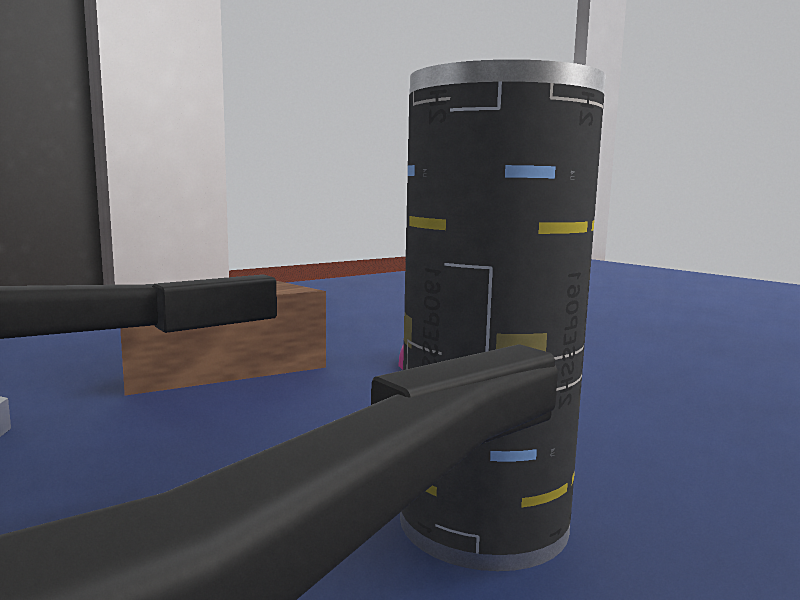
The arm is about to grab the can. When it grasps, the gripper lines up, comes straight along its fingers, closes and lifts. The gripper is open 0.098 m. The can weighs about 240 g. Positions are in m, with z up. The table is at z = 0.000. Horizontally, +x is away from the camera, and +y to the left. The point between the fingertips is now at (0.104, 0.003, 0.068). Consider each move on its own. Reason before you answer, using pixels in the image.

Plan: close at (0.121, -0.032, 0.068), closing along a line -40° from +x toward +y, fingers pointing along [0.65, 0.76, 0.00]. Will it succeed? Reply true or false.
Open fingertips: (377, 347) and (568, 294)
Their height above the table: 0.068 m
Way in: clear.
The fingers overlap it by 0.023 m from their tips.
Width at the pads: 0.052 m
Once gripped, the pads press on it about 15° from head-on.
Weight: about 240 g
Center of mass: (493, 313)
The pads can hold that.
Answer: true

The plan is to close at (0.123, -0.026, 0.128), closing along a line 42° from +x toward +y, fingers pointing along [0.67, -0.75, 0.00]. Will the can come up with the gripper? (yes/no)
Open fingertips: (367, 110) and (655, 78)
Their height above the table: 0.128 m
Way in: clear.
The fingers overlap it by 0.018 m from their tips.
Width at the pads: 0.048 m
Once gripped, the pads press on it about 25° from head-on.
Weight: about 240 g
Center of mass: (493, 313)
The pads can hold that.
Answer: yes

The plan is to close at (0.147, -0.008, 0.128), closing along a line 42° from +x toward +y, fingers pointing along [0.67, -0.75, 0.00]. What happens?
Open fingertips: (322, 117) and (545, 93)
Their height above the table: 0.128 m
Way in: a finger hits the can at (519, 64).
Answer: A finger hits the can on the way in.

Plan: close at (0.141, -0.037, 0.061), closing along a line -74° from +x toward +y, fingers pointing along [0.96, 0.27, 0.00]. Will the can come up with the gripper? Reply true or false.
Open fingertips: (349, 331) and (632, 319)
Their height above the table: 0.061 m
Way in: clear.
The fingers overlap it by 0.037 m from their tips.
Width at the pads: 0.052 m
Once gripped, the pads press on it head-on.
Weight: about 240 g
Center of mass: (493, 313)
The pads can hold that.
Answer: true

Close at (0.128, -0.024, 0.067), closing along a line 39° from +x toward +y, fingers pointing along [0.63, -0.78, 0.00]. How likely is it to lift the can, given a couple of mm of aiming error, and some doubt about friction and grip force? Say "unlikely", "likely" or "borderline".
Open fingertips: (367, 290) and (611, 350)
Their height above the table: 0.067 m
Way in: clear.
The fingers overlap it by 0.019 m from their tips.
Width at the pads: 0.050 m
Once gripped, the pads press on it about 15° from head-on.
Weight: about 240 g
Center of mass: (493, 313)
The pads can hold that.
Answer: likely

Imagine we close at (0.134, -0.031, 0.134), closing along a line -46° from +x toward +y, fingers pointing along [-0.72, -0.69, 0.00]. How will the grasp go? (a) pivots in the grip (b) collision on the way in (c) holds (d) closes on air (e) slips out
Open fingertips: (363, 54) and (583, 99)
Their height above the table: 0.134 m
Way in: clear.
The fingers overlap it by 0.021 m from their tips.
Width at the pads: 0.050 m
Once gripped, the pads press on it about 15° from head-on.
Weight: about 240 g
Center of mass: (493, 313)
The pads can hold that.
Answer: c

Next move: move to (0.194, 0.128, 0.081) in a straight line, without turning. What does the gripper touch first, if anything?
Path of the gripper's tip: (368, 327) to (65, 237)
Height above the table: 0.068 m to 0.081 m
Nothing is in the way.
Answer: Nothing

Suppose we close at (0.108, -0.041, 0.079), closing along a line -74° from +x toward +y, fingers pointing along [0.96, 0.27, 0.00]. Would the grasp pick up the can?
Open fingertips: (354, 290) and (694, 281)
Their height above the table: 0.079 m
Way in: clear.
The fingers overlap it by 0.004 m from their tips.
They meet a corner or a slope.
That's too steep for friction to hold.
Answer: No.
